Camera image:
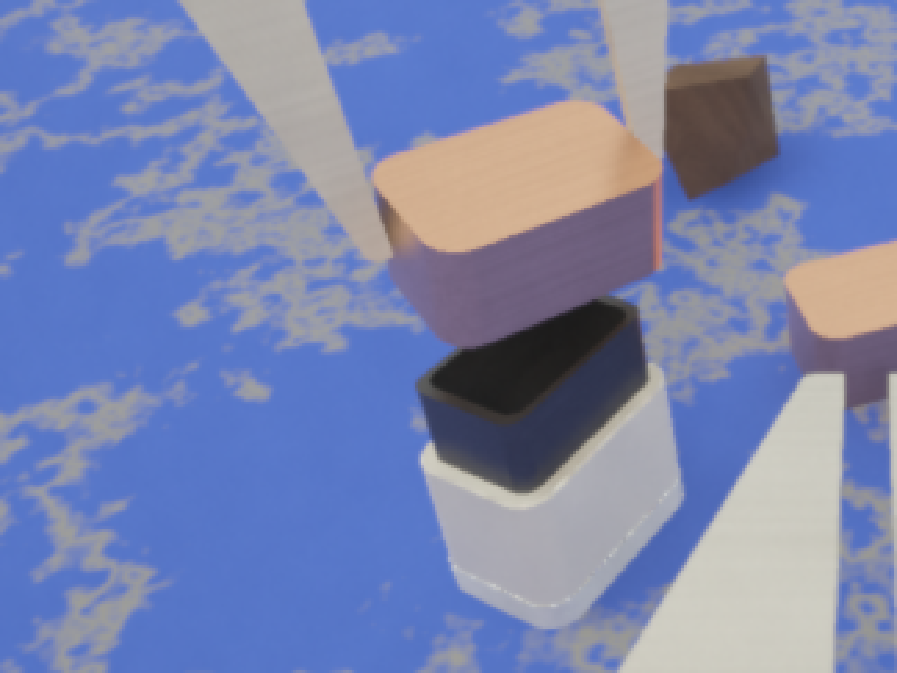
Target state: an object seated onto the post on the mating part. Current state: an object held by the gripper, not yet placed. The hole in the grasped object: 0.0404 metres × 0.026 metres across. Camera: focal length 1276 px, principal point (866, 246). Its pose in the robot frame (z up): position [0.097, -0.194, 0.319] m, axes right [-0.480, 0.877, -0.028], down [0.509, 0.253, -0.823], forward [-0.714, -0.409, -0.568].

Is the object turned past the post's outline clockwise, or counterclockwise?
clockwise

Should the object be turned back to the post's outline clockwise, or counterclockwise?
counterclockwise

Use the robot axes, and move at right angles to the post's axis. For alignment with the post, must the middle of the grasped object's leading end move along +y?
Yes

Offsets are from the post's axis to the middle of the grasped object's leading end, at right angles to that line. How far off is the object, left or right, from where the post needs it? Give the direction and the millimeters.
2.8 mm right

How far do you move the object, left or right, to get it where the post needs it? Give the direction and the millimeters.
2.8 mm left

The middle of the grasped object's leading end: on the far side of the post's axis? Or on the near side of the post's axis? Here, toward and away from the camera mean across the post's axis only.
Far side

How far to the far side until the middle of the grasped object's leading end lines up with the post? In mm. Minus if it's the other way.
-7.7

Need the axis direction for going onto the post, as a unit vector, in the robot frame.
[0.00, 0.00, -1.00]

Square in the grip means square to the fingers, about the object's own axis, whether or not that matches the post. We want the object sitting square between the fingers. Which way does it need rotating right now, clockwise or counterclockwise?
It needs rotating clockwise, by 9°.

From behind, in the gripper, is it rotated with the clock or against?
against

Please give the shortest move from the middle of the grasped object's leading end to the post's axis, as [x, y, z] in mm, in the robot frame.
[7.2, 3.9, 0.0]

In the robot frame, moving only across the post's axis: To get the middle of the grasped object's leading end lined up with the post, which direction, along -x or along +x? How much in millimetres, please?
7.2 mm +x

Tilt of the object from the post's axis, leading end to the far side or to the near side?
Far side

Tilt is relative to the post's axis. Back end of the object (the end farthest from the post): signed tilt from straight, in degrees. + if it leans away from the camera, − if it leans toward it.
-7°

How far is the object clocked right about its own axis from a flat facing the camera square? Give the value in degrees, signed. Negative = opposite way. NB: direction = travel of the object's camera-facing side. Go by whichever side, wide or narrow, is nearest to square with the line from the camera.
+26

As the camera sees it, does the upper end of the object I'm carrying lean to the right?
Yes

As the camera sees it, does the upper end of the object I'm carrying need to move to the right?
No

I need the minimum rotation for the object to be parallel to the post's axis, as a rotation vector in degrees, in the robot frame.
[9, 0, 0]

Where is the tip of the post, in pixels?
(531, 346)

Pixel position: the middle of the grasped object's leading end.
(528, 264)

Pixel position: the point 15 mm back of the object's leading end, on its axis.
(523, 200)

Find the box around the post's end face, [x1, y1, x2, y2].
[406, 274, 646, 430]

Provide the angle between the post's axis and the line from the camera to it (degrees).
53

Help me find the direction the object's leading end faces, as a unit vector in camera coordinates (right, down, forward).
[-0.10, 0.77, 0.63]

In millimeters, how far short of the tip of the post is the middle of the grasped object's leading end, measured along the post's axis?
13.2 mm

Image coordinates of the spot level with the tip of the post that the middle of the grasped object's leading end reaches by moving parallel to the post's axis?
(540, 319)

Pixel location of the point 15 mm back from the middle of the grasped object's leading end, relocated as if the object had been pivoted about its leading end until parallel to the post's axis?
(513, 196)
